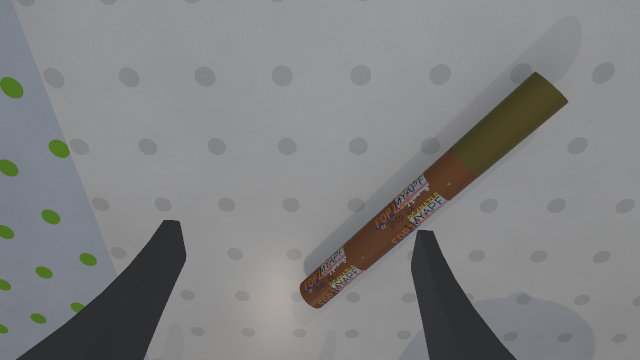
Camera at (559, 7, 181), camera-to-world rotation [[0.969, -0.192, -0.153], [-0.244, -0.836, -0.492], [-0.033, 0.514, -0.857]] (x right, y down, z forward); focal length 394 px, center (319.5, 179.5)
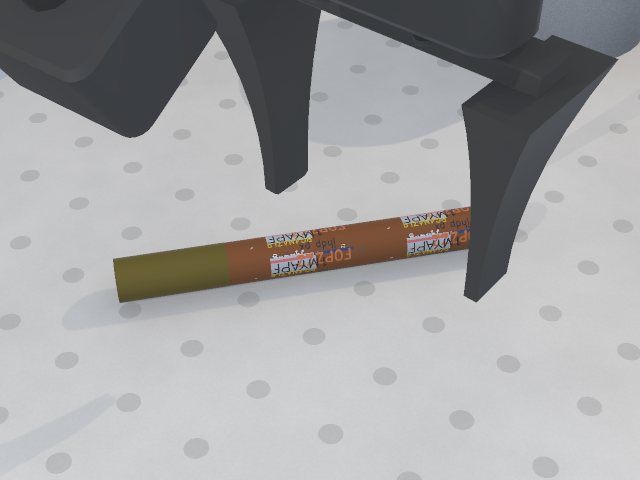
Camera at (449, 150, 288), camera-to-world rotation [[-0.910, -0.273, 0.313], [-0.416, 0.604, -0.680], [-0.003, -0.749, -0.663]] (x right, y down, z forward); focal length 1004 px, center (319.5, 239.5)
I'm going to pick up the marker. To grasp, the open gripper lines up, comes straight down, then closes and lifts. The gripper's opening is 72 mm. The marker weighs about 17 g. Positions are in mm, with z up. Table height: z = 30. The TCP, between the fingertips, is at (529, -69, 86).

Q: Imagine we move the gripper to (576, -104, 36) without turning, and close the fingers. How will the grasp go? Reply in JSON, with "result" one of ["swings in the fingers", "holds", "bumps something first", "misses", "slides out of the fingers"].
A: {"result": "holds"}

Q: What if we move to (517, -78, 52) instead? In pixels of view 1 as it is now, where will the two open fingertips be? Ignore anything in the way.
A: (191, 208) and (370, 215)

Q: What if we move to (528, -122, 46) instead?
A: (256, 270) and (411, 276)
